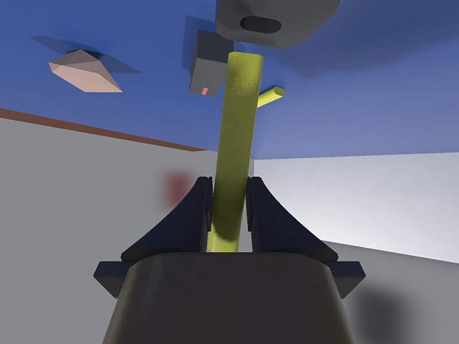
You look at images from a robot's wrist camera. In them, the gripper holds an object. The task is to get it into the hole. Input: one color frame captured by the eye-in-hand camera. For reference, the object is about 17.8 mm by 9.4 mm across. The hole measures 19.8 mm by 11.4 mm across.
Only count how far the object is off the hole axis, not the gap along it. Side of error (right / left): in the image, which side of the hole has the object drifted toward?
Left
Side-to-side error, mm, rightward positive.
-6.2 mm
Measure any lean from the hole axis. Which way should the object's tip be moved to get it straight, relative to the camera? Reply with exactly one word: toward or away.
away
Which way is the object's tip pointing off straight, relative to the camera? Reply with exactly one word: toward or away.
toward
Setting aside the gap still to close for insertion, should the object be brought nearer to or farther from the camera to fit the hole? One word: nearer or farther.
nearer
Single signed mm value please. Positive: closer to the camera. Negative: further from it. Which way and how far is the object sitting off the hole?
-5.4
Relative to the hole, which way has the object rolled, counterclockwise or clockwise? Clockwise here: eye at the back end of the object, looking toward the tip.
Counterclockwise
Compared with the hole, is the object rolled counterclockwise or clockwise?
Counterclockwise
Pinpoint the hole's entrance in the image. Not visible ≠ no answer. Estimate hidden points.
[260, 25]
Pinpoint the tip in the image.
[246, 56]
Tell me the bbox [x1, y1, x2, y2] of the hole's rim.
[239, 15, 281, 33]
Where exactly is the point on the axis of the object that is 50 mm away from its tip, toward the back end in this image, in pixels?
[234, 155]
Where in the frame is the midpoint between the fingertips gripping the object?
[229, 186]
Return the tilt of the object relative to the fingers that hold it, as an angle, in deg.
59 degrees
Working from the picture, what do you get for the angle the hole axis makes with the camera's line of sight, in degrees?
60 degrees
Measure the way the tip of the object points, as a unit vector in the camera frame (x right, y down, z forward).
[0.12, -0.98, -0.17]
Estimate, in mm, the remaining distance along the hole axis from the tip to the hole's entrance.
11.9 mm
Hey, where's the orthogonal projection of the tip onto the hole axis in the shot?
[259, 51]
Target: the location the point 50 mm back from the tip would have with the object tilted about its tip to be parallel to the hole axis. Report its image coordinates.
[240, 156]
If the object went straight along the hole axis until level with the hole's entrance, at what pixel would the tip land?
[247, 31]
